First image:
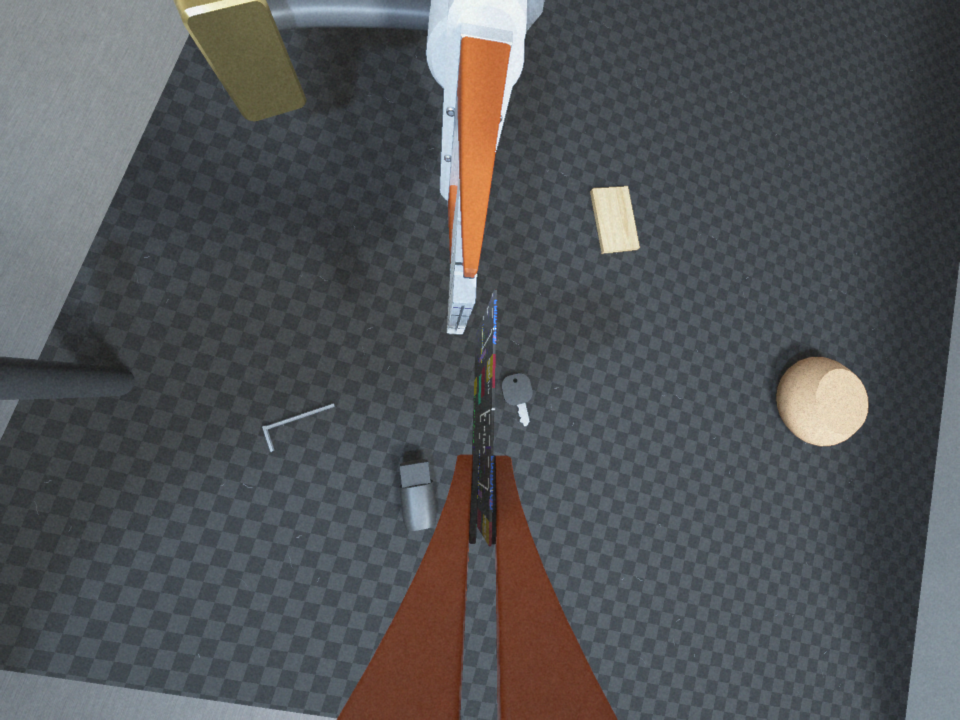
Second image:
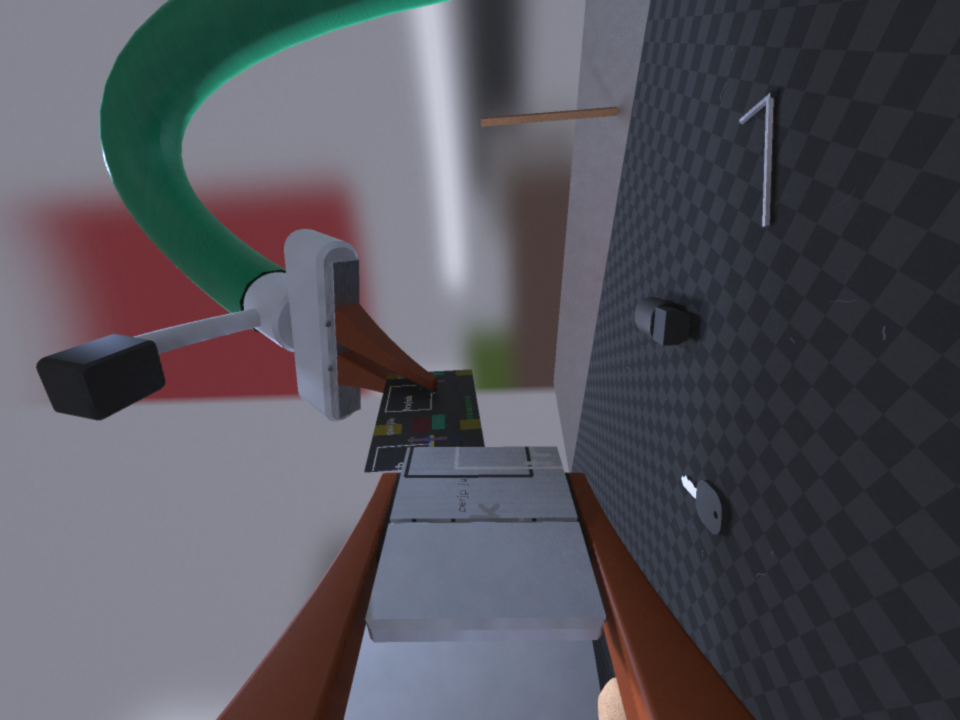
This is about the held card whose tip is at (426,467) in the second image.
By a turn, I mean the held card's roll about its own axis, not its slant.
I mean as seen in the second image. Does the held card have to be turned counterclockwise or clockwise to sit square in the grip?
Clockwise

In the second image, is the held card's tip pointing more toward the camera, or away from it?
Toward

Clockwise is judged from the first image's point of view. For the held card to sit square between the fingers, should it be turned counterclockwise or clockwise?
Counterclockwise

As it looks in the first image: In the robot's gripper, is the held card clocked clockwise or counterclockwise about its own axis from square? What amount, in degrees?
Clockwise, 8 degrees
